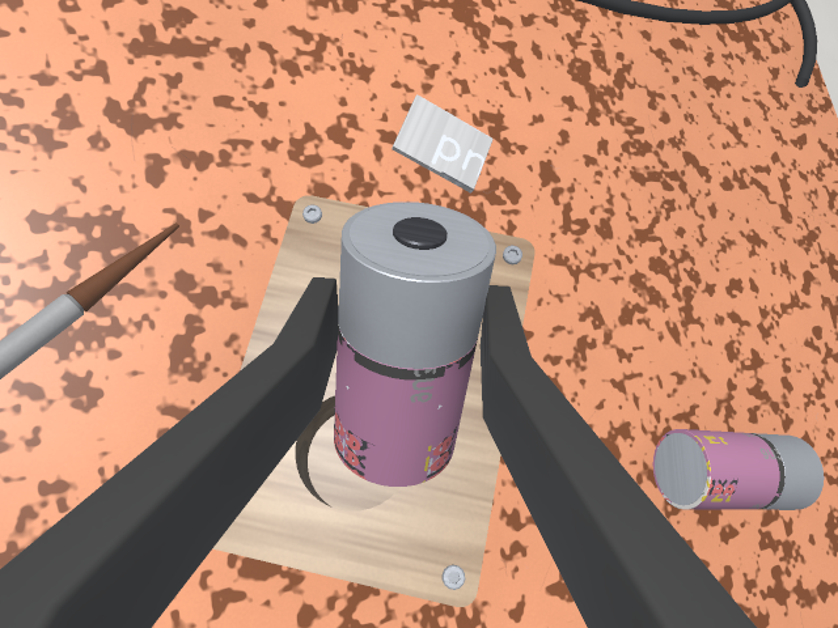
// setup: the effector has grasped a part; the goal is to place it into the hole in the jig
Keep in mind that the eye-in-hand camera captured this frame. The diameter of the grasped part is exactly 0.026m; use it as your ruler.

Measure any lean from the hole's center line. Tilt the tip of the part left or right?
Right
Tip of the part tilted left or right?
Left
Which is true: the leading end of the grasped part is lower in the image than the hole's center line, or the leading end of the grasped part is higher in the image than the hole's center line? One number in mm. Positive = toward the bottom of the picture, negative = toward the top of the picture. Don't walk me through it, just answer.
-1.4
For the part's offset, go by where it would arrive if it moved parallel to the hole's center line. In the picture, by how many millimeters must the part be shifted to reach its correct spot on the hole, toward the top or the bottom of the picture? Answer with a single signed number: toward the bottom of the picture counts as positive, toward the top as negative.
+1.4 mm
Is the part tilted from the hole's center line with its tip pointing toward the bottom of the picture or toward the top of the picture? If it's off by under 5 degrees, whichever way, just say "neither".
Down
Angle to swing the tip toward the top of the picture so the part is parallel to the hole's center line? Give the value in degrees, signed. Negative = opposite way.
33
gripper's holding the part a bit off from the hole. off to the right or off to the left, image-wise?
to the right
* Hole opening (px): (354, 449)
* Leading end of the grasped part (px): (394, 438)
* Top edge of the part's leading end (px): (392, 395)
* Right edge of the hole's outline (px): (413, 449)
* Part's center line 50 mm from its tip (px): (419, 236)
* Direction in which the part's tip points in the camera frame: [-0.11, 0.79, 0.60]
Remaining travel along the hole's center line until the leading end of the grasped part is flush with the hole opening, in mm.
Can't tell exactly when looking along the axis: probably 5 to 20 mm. A look from the side would settle it.
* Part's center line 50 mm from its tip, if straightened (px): (388, 383)
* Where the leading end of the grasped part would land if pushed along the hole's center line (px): (394, 443)
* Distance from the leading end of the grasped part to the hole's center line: 9.2 mm
